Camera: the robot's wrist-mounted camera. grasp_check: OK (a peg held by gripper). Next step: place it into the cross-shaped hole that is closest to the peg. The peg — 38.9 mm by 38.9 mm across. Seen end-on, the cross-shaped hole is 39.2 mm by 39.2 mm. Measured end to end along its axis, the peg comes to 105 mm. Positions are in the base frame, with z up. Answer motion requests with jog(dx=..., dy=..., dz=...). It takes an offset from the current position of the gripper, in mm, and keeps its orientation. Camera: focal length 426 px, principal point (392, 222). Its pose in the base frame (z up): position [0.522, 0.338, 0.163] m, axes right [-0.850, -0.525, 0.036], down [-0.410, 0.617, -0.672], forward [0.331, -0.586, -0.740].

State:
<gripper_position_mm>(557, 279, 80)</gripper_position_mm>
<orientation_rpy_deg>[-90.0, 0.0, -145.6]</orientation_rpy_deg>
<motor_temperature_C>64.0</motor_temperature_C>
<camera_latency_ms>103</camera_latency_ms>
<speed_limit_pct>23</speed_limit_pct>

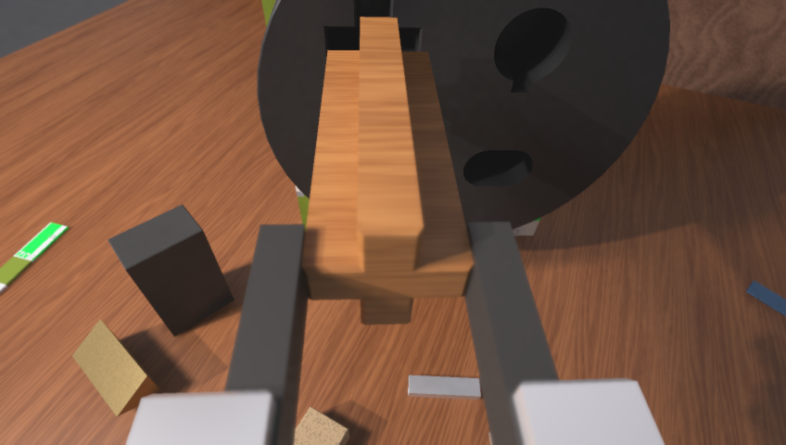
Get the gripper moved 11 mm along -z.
jog(dx=0, dy=0, dz=-11)
